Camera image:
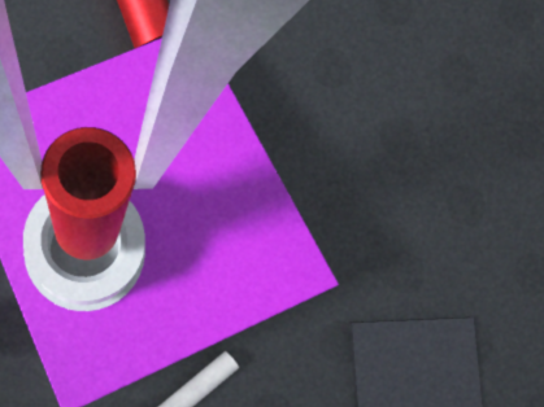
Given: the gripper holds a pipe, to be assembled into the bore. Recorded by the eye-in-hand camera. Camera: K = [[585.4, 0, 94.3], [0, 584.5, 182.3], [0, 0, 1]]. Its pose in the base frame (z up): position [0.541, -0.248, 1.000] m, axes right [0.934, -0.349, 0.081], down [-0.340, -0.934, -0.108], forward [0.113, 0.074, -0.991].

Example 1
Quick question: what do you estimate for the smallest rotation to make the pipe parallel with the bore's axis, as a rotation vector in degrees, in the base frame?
[0, 0, 0]
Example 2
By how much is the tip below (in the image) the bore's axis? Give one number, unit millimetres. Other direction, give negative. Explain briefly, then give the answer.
Tip at (87, 227), bore at (84, 238)
Gap along the axis ≈ 10.9 mm
Pushed straight in, it lands at (87, 233)
Its miss has a component of 5.1 px up in the image
Scale that way ≈ 2.98 px/mm
Offset = 5.1 / 2.98 = 1.7 mm
Answer: -1.7
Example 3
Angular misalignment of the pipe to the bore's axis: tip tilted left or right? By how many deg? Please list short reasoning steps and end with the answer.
Tip at (87, 227)
50 mm back along its center line: (88, 185)
If it were straight, that would be at (86, 185)
The difference has a component of 1.7 px right
At about 4.32 px/mm, that's 1.7 / 4.32 = 0.4 mm
Its tail end leans asin(0.4 / 50) = 0° that way
Answer: 0 degrees
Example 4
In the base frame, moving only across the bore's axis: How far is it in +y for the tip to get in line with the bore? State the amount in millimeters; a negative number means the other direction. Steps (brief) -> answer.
Move right ≈ -1.0 mm, along [0.93, -0.35, 0.07]
Move down in the image ≈ 1.7 mm, along [-0.36, -0.92, 0.16]
y: -1.0 × -0.35 + 1.7 × -0.92 = -1.2 mm
Answer: -1.2
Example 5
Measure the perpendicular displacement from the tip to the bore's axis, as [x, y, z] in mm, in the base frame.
[-1.6, -1.2, 0.2]
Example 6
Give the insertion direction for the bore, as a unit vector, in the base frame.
[0.01, -0.18, -0.98]
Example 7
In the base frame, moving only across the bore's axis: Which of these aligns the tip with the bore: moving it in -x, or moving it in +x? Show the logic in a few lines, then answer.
Move right ≈ -1.0 mm, along [0.93, -0.35, 0.07]
Move down in the image ≈ 1.7 mm, along [-0.36, -0.92, 0.16]
x: -1.0 × 0.93 + 1.7 × -0.36 = -1.5 mm
Answer: -x
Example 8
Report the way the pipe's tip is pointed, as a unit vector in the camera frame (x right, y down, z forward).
[-0.02, 0.27, 0.96]
